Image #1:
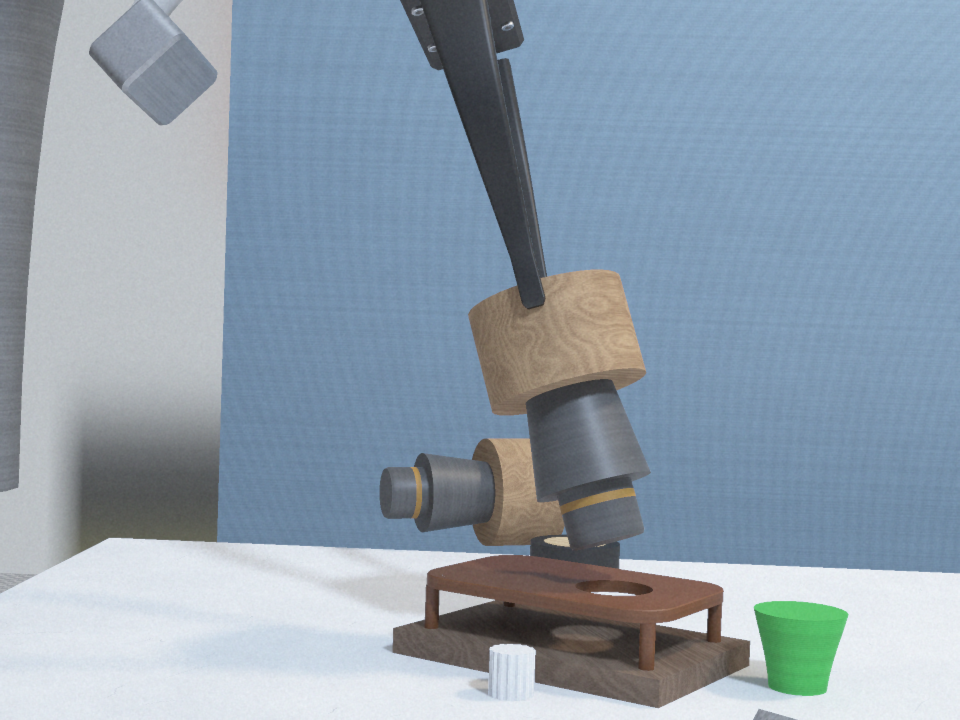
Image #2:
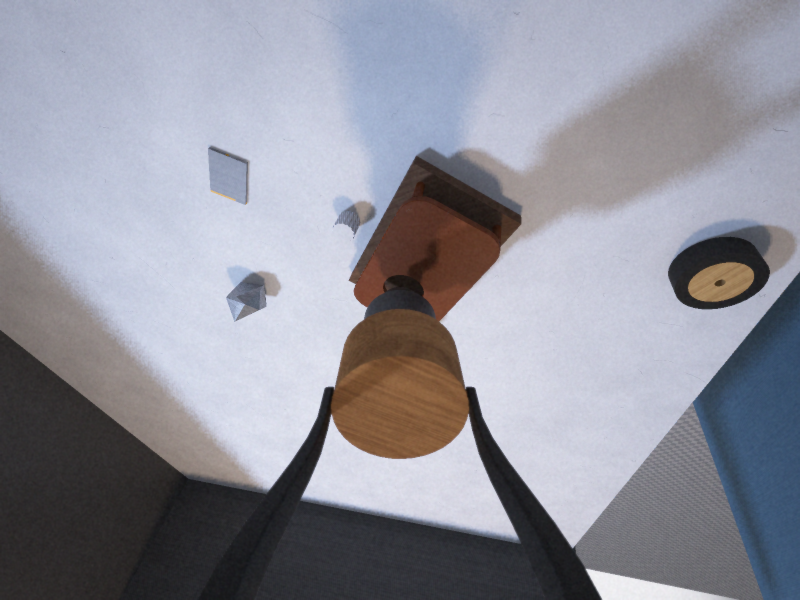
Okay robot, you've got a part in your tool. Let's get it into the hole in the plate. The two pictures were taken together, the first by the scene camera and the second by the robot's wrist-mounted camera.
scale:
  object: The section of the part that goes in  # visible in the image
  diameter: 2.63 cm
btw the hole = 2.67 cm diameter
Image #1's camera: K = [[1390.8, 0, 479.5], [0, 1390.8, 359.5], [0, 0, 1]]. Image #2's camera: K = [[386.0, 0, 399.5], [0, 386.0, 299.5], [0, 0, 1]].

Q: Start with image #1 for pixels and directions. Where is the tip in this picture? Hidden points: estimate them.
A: [608, 541]
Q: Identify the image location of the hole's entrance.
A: [613, 587]
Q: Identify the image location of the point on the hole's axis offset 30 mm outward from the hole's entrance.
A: [617, 500]
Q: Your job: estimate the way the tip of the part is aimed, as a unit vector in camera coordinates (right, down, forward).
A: [0.24, 0.95, -0.20]
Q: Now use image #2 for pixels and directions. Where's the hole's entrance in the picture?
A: [403, 290]
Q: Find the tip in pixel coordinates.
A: [400, 305]
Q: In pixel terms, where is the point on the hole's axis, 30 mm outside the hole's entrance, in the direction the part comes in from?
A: [393, 325]
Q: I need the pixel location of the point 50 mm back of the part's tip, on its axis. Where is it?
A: [400, 354]
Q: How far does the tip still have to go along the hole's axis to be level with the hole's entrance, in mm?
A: 15.6 mm
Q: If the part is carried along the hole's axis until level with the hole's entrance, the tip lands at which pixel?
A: [404, 287]
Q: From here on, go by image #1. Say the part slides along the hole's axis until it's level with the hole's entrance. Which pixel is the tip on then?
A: [606, 586]
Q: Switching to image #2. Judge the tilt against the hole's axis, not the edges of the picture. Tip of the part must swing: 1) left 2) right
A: 2
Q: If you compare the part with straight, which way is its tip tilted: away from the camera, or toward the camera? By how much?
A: Away from the camera, 20 degrees
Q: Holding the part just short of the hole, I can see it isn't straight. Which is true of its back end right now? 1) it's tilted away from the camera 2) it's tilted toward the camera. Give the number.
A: 2
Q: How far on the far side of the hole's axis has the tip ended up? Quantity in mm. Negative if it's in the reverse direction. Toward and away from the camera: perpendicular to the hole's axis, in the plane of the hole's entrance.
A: -2.7
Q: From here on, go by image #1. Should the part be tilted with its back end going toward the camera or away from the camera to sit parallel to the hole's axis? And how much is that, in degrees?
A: Toward, 12°
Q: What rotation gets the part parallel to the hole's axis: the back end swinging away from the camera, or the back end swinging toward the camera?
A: Toward
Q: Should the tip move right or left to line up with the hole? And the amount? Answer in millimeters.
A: Right, 2.5 mm
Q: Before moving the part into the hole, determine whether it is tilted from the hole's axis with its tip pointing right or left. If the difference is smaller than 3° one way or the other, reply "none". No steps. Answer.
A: Right
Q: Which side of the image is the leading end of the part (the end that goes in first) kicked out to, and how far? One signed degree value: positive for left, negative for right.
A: -17°
